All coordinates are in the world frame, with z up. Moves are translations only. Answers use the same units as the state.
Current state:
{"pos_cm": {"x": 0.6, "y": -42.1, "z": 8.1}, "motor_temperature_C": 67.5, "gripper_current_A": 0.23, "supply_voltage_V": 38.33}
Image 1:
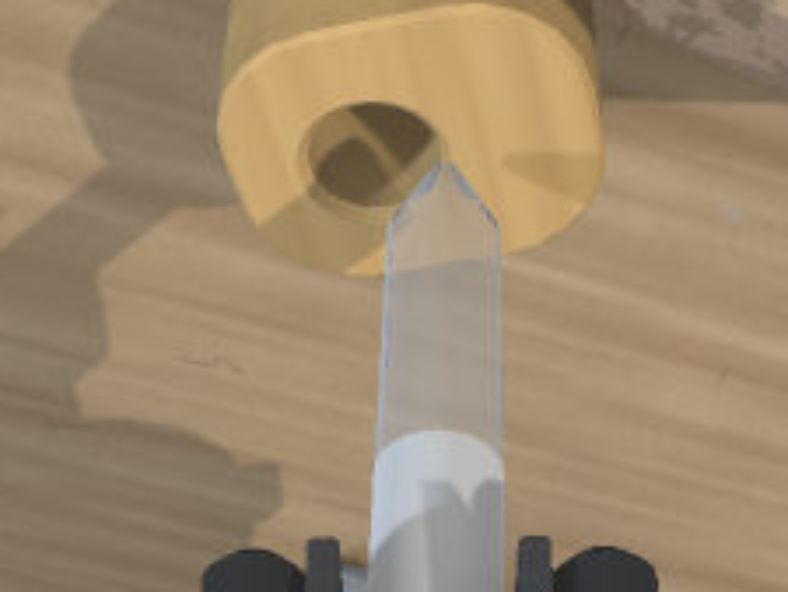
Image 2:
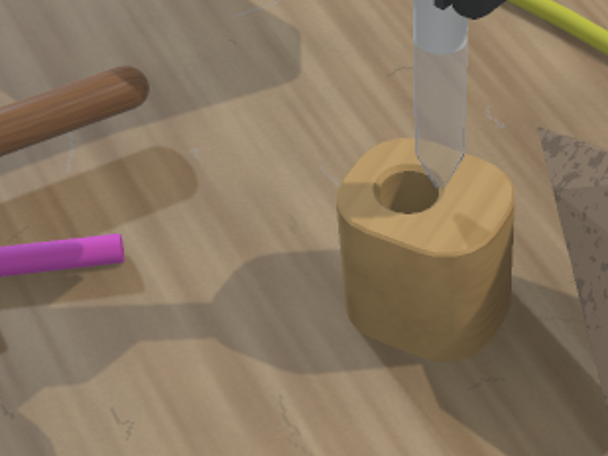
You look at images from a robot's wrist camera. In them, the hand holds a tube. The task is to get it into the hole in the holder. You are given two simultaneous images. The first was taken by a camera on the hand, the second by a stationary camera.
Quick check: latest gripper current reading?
0.23 A
